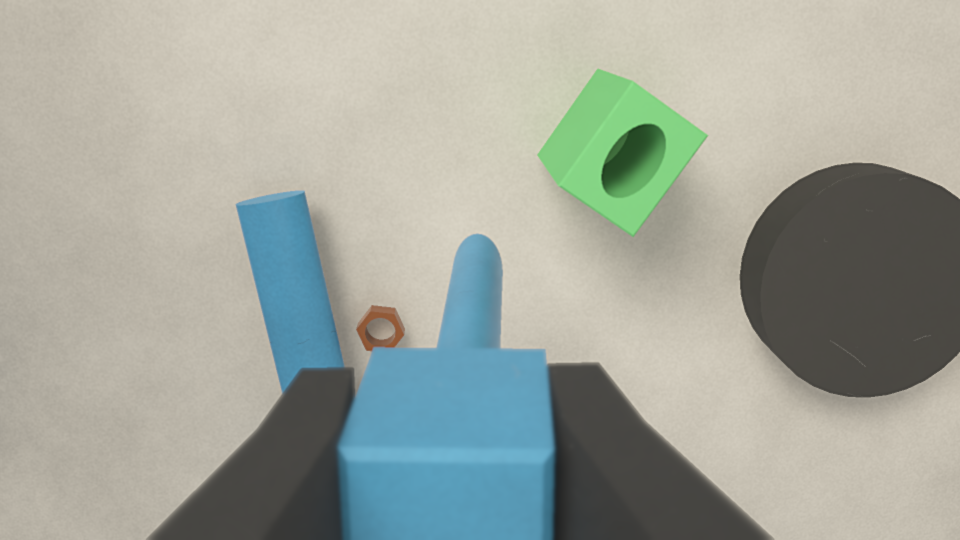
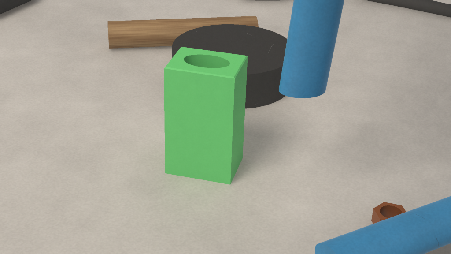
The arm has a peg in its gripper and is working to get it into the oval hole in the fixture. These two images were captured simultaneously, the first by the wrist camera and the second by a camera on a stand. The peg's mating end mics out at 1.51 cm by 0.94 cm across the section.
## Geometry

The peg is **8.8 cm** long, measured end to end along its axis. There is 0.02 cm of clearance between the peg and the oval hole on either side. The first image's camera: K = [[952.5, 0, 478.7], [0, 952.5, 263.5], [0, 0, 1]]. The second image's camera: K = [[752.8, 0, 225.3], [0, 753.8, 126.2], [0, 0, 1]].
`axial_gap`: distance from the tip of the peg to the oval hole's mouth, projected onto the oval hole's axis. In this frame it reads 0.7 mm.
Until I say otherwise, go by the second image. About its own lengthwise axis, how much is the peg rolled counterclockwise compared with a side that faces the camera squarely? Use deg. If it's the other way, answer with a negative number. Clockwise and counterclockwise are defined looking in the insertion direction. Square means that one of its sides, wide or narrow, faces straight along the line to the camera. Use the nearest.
30.1
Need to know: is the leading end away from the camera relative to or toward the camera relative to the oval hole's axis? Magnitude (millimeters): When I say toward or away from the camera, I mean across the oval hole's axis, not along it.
Toward, 18 mm
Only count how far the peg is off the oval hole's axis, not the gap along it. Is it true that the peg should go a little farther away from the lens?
Yes
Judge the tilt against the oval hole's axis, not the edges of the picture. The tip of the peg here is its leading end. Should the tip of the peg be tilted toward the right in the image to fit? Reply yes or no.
yes
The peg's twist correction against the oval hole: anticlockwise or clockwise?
The twist correction is clockwise.
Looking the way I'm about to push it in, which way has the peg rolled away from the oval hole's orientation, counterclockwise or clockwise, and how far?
Counterclockwise, 34.9°.
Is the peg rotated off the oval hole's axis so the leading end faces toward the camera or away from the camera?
Away
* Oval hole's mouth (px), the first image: [633, 161]
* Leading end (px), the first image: [477, 272]
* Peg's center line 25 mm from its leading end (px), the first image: [472, 320]
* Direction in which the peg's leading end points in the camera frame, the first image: [0.03, -0.31, 0.95]
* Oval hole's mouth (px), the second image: [206, 61]
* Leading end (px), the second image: [302, 90]
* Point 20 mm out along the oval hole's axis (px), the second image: [207, 2]
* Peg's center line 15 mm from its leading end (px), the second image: [310, 45]
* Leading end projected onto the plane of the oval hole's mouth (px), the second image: [302, 92]
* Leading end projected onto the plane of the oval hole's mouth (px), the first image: [477, 271]
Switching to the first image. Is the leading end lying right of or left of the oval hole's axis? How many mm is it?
Left, 29 mm
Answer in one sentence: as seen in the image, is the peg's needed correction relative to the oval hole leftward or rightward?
Its needed correction is rightward.
